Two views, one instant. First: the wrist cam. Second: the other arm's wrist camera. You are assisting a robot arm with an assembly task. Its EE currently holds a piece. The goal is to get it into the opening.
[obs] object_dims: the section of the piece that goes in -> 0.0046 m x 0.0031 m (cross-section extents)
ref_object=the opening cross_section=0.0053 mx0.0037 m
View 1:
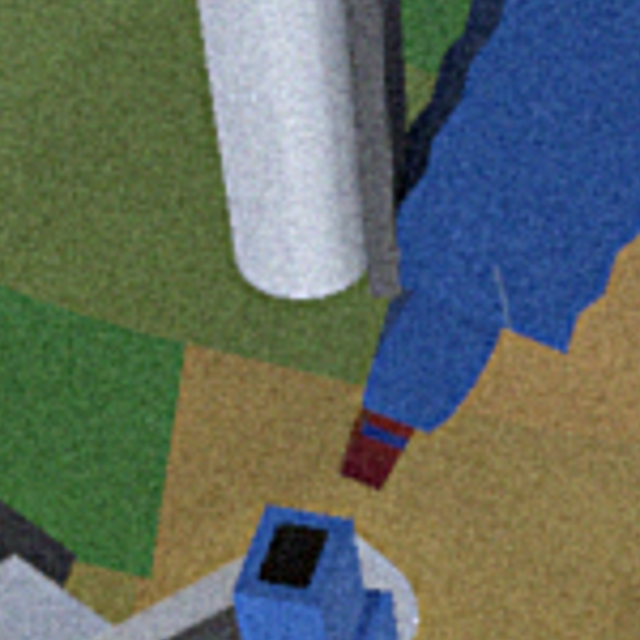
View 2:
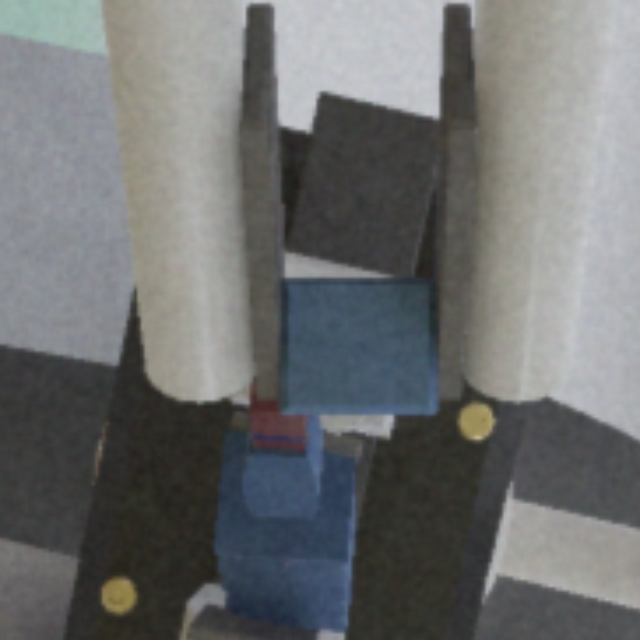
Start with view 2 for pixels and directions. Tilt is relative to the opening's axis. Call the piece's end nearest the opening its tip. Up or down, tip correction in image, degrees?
Down 24°

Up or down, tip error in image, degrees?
Up 24°

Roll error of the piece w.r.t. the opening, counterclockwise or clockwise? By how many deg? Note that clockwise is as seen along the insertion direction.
counterclockwise, 4 deg

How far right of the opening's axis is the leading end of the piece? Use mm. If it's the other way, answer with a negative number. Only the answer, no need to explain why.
-6.7

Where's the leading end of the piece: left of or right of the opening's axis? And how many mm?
left, 6.7 mm

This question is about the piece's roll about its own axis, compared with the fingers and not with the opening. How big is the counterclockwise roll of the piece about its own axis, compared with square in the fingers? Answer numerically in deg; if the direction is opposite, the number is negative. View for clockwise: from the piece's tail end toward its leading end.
-10

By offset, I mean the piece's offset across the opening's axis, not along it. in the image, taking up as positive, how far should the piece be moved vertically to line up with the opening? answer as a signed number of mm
+3.5 mm
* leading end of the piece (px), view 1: (366, 458)
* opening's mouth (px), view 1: (292, 555)
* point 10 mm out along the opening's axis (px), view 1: (273, 454)
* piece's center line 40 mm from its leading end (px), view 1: (598, 34)
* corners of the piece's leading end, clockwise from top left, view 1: (352, 423), (394, 440), (380, 493), (337, 476)
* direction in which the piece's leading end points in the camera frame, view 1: [-0.37, 0.43, 0.83]
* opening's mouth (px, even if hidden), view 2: (358, 350)
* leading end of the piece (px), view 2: (277, 395)
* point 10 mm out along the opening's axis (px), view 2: (358, 352)
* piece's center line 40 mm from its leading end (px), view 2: (290, 552)
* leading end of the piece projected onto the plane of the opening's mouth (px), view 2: (276, 395)
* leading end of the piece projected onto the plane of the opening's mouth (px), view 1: (370, 489)

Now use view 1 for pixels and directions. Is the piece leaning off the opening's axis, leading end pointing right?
no

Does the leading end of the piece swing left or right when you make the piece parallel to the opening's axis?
right
